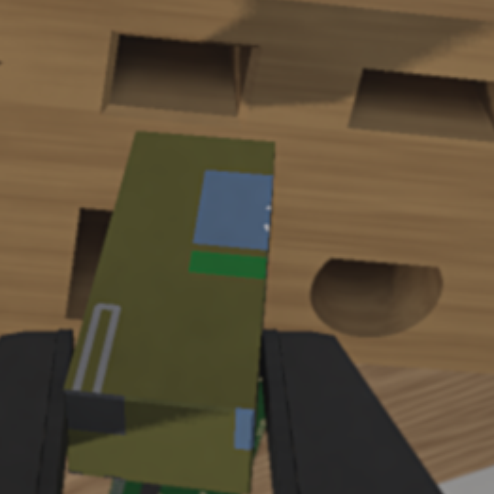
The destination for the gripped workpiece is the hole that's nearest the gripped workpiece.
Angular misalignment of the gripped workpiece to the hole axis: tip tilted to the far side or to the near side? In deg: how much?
far side, 3 deg

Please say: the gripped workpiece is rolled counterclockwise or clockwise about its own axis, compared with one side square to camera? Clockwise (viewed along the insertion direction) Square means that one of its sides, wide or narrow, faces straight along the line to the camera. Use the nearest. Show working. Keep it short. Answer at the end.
Across its tip, its midline runs from [136, 164] to [273, 176]
Square to the camera, that would run from [137, 158] to [273, 183]
So it's rolled about 7° counterclockwise
=> counterclockwise

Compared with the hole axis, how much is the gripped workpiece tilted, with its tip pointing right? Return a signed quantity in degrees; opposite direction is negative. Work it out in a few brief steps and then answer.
Tip at [204, 170]
30 mm back along its center line: [179, 319]
If it were straight, that would be at [218, 329]
The difference has a component of 38.4 px left
At about 8.08 px/mm, that's 38.4 / 8.08 = 4.8 mm
Its tail end leans asin(4.8 / 30) = 9° that way, so its tip points right
=> +9

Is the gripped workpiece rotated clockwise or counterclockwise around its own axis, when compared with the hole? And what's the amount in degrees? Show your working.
Across its tip, its midline runs from [136, 164] to [273, 176]
Matched to the hole, that would run from [137, 157] to [272, 184]
So it's rolled about 8° counterclockwise
=> counterclockwise, 8 deg

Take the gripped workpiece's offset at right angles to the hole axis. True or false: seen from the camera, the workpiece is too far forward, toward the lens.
False

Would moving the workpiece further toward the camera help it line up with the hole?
Yes
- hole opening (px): [180, 81]
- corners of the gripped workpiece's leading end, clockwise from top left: [136, 129], [275, 140], [272, 211], [137, 199]
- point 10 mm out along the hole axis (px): [182, 118]
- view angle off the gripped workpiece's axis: 38 deg
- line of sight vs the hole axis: 35 deg
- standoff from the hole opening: 18.2 mm
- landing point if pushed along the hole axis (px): [198, 97]
